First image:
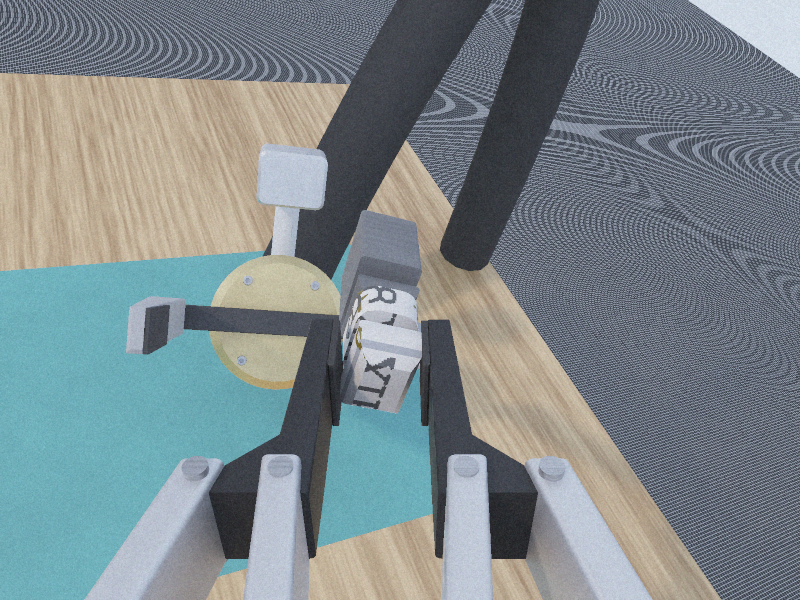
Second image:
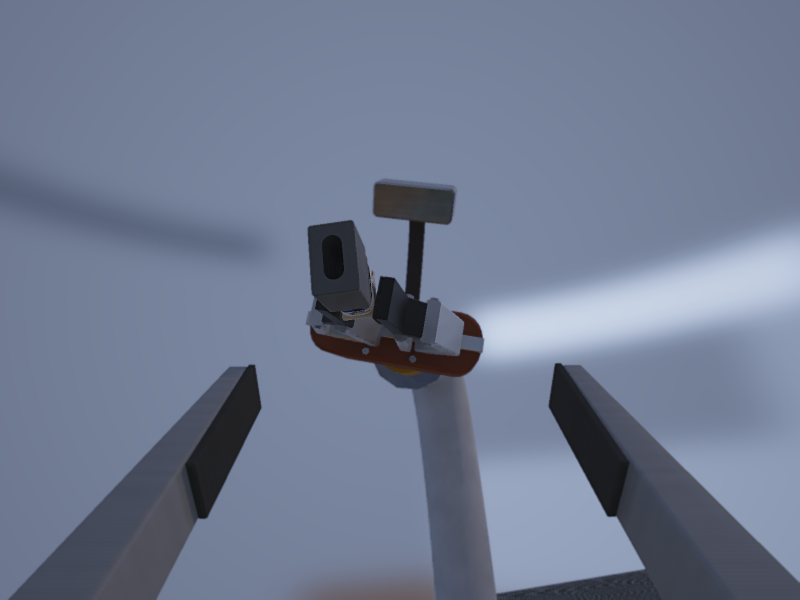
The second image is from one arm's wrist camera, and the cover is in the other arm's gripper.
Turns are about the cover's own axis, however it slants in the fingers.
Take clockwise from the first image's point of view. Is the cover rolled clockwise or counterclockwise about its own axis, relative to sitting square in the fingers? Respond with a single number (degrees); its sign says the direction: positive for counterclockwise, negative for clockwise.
-16.9

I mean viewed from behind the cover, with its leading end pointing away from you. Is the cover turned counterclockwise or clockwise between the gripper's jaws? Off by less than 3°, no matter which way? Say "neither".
Clockwise

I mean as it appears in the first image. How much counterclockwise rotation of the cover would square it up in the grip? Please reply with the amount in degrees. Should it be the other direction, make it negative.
16.9

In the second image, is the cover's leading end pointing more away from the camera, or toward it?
Toward

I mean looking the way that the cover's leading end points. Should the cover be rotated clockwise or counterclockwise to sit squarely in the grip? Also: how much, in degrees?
Counterclockwise, 16.9°
